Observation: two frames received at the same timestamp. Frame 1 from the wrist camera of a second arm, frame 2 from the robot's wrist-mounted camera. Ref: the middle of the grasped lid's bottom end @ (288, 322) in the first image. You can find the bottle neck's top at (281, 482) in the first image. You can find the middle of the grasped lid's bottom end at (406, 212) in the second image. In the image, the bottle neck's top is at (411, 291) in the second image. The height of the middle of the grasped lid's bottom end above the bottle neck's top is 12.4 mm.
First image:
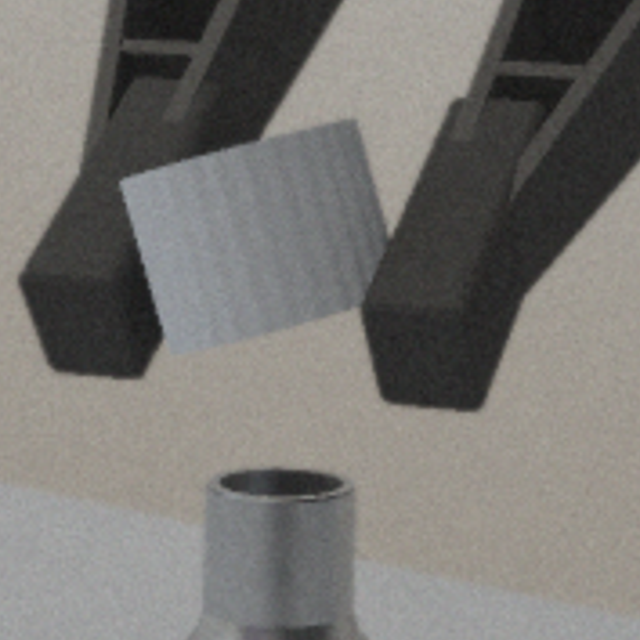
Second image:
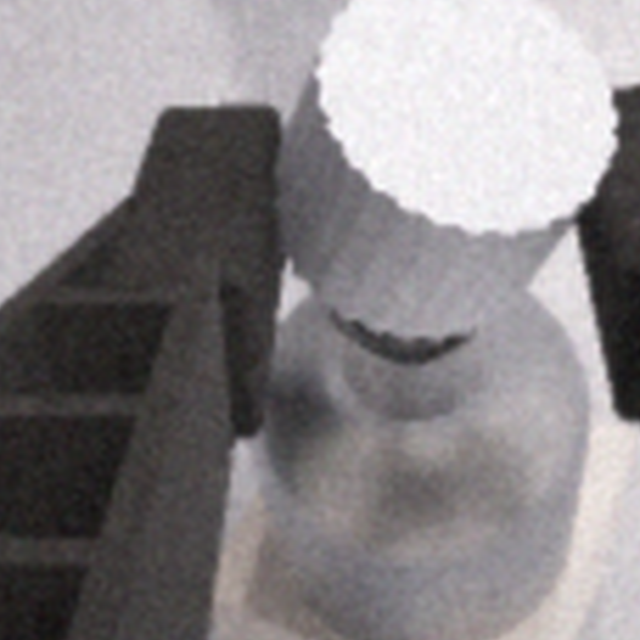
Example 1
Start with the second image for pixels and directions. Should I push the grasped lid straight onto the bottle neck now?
No. Swing the grasped lid's top 18° left, pivoting on its lower end. Shift the grasped lid 0.0007 m away from the camera. Then push it straight on.
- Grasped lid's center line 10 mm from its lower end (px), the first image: (252, 195)
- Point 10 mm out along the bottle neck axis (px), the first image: (283, 355)
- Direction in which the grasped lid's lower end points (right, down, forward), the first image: [0.26, 0.96, 0.12]
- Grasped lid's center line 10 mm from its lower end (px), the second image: (452, 129)
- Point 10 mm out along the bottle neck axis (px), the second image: (407, 221)
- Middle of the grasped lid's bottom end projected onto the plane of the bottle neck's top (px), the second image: (411, 300)
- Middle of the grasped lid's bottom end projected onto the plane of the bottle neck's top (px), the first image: (284, 480)

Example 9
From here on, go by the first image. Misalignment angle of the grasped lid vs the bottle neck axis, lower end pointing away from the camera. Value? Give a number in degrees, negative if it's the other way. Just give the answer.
-6

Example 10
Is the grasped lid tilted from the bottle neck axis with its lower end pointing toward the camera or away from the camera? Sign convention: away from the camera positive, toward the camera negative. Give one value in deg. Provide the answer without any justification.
-6
